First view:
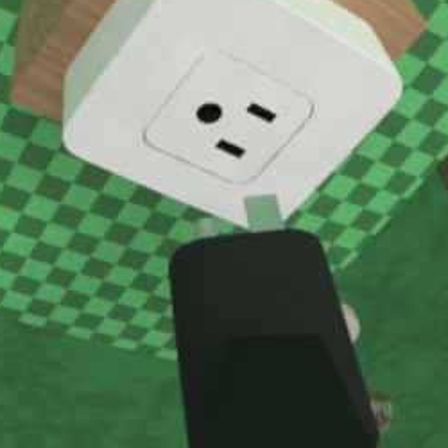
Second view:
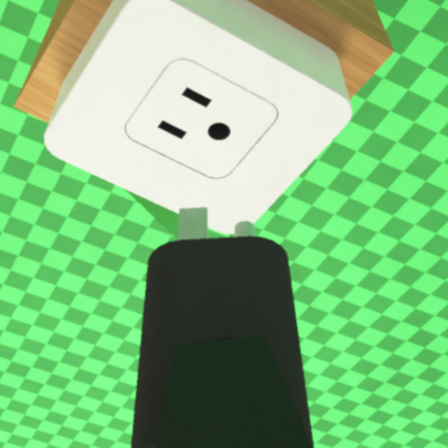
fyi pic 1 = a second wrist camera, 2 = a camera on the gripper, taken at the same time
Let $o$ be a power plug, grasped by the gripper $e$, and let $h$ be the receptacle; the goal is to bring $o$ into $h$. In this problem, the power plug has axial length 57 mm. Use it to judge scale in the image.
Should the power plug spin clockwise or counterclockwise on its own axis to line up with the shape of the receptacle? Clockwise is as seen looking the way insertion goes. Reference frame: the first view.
clockwise
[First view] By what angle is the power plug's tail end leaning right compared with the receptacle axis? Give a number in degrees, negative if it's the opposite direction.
-1
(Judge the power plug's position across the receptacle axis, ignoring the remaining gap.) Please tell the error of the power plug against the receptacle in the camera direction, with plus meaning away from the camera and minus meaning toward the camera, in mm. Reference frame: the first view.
-3.9 mm
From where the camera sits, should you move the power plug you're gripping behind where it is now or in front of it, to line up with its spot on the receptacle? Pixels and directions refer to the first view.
Behind
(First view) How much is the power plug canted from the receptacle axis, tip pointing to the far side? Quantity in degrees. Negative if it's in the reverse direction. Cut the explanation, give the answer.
0
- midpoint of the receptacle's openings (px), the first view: (229, 122)
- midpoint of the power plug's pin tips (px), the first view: (233, 221)
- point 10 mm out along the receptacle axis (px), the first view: (235, 149)
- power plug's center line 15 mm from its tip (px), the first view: (244, 277)
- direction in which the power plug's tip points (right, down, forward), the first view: [-0.14, -0.55, 0.83]
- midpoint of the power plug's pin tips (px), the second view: (218, 228)
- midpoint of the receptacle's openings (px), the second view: (200, 122)
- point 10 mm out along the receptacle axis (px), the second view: (199, 145)
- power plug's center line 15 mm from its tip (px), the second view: (219, 280)
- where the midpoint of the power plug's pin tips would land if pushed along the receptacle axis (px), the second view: (218, 130)
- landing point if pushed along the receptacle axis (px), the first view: (209, 114)
